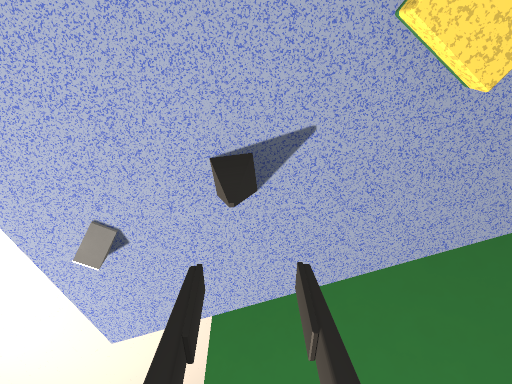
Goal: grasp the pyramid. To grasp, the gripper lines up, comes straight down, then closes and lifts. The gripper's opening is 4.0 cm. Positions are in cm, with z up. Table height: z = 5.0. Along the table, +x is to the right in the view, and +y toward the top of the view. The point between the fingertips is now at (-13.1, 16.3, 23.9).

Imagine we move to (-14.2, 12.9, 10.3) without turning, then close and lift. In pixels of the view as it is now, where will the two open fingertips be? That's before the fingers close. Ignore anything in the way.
(214, 193) and (258, 192)

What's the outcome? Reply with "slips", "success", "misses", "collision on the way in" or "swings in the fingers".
success
